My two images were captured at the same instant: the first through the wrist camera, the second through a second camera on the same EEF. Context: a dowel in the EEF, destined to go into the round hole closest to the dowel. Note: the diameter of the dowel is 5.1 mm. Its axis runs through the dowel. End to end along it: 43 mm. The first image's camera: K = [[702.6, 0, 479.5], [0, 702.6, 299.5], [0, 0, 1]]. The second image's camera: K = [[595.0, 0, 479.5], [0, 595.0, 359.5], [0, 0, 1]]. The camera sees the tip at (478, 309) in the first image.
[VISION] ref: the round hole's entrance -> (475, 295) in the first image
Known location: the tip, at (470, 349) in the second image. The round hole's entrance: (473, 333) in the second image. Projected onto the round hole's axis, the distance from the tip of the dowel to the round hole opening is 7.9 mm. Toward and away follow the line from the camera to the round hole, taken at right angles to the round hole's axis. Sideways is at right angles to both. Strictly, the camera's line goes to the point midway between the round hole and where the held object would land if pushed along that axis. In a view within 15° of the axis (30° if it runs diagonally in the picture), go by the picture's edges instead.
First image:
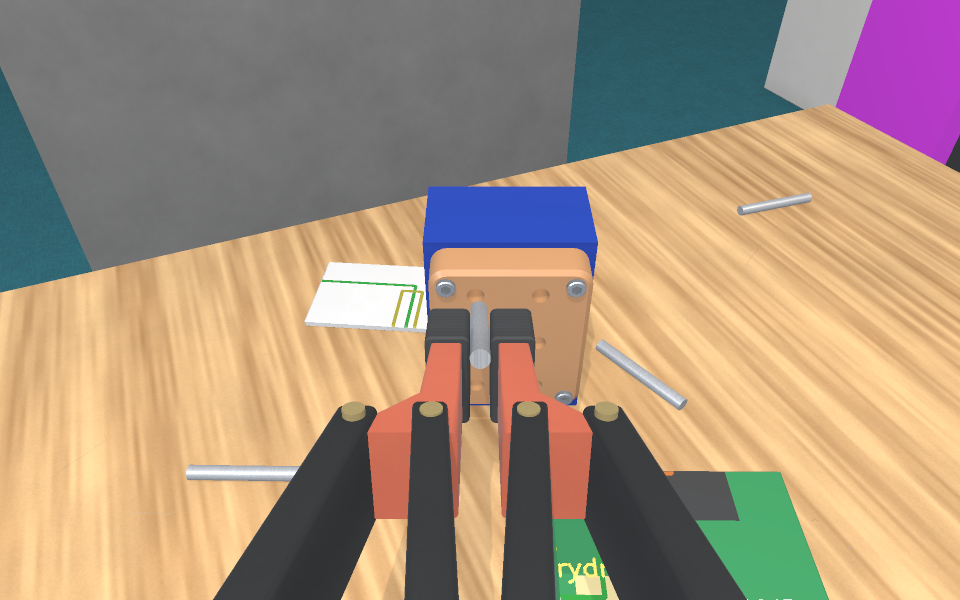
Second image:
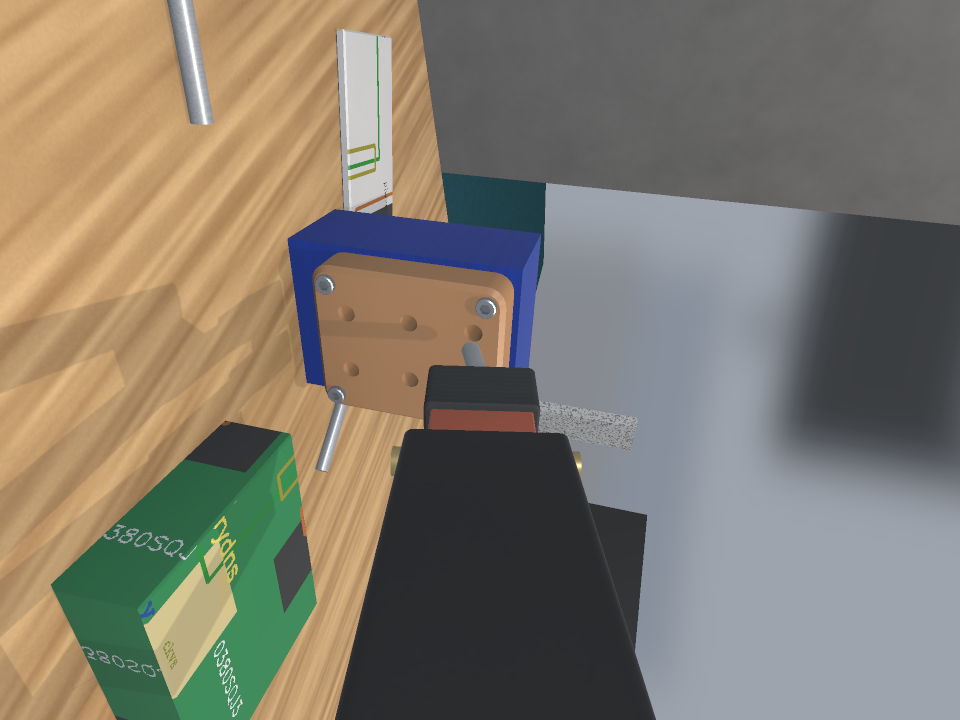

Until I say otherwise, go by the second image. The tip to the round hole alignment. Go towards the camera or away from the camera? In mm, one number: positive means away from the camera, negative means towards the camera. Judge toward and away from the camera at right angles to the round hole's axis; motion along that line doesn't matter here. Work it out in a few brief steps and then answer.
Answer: The second image: tip at (470, 349), round hole at (473, 333)
The first image: tip at (478, 309), round hole at (475, 295)
Let g be the gap along the axis, d the offset away from the second image's camera, and s the offset to the right in the second image
s ≈ 1.6 mm
In the second image it looks 4.5 mm out along the axis: 0.52 g + 0.85 d - 0.01 s = 4.5
In the first image it looks 1.0 mm across the axis (right is positive): 0.92 d + 0.39 s = 1.0
Solving: g = 8.0 mm, d = 0.4 mm
So: -0.4
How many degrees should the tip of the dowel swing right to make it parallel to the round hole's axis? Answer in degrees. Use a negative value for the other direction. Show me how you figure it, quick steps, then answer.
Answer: Tip at (470, 349)
10 mm back along its center line: (476, 368)
If it were straight, that would be at (460, 367)
The difference has a component of 14.3 px right
At about 3.7 px/mm, that's 14.3 / 3.7 = 3.9 mm
Its rear end leans asin(3.9 / 10) = 23° that way, so its tip points left
So: 23
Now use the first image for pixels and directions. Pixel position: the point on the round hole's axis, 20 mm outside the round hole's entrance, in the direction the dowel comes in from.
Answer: (475, 340)
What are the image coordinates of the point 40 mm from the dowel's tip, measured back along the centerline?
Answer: (480, 355)
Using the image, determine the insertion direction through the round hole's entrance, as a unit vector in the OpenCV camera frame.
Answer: [0.00, -0.65, 0.76]
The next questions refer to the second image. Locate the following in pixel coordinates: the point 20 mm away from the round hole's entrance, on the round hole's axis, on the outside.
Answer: (454, 367)
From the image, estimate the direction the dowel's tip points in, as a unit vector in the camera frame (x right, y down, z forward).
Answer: [-0.18, -0.52, 0.83]
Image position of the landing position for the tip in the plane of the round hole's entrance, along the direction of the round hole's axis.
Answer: (477, 336)
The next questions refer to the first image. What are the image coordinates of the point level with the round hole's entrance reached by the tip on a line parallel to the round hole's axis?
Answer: (478, 292)
